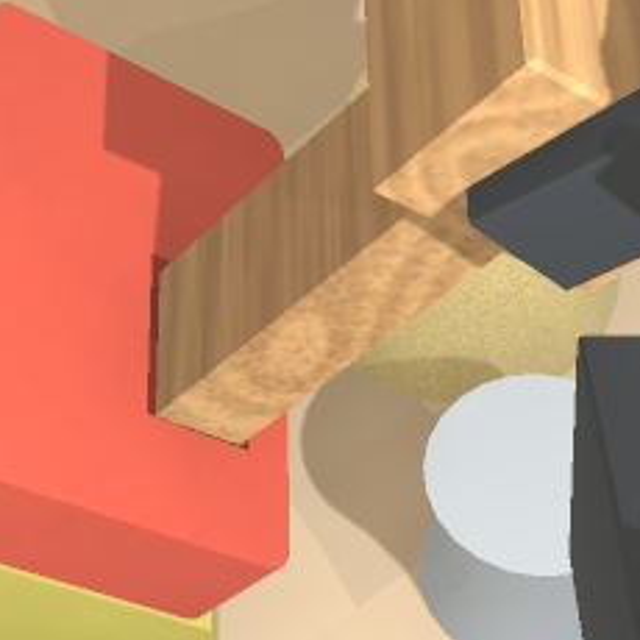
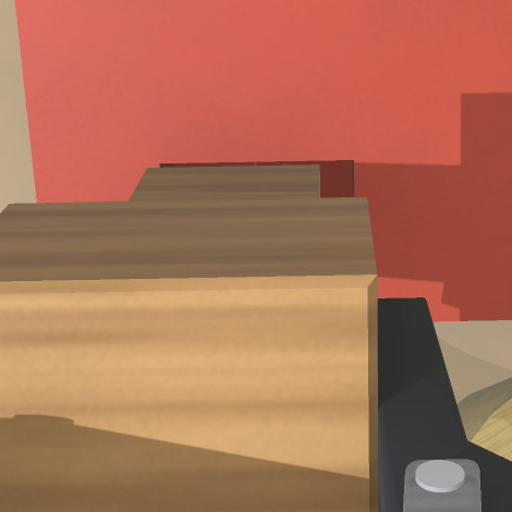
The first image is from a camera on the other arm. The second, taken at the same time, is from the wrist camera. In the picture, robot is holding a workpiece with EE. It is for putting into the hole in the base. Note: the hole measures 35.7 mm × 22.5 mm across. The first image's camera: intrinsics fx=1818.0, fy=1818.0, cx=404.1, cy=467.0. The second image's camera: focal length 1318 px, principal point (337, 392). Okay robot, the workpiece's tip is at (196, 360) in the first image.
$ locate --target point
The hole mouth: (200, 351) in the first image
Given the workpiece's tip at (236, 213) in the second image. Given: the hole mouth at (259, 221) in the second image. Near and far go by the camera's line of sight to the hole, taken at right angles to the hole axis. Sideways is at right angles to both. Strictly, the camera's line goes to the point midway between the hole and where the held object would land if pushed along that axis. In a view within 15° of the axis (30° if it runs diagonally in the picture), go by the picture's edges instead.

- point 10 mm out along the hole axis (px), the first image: (231, 327)
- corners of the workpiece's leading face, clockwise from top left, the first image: (161, 280), (233, 309), (233, 441), (157, 414)
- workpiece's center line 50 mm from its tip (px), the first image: (362, 226)
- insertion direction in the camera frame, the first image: [-0.65, 0.41, 0.65]
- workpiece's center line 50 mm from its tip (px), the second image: (215, 296)
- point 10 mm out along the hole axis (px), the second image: (256, 236)
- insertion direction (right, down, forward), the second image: [-0.01, -0.39, 0.92]
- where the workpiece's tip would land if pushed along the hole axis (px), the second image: (236, 210)
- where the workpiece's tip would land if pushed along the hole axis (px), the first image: (190, 365)
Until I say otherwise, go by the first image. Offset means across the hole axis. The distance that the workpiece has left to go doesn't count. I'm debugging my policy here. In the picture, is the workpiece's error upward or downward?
Downward
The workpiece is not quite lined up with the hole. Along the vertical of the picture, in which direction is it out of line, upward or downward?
Downward
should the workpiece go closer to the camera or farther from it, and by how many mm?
farther from the camera, 4.5 mm
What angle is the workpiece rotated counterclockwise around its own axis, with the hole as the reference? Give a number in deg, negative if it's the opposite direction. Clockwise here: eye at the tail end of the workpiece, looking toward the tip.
0
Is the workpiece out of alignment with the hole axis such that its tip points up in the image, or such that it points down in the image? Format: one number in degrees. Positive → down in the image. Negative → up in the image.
1
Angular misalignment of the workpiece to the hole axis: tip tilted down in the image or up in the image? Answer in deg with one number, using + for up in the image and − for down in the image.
-1
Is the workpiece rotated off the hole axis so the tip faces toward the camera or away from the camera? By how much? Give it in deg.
away, 1°
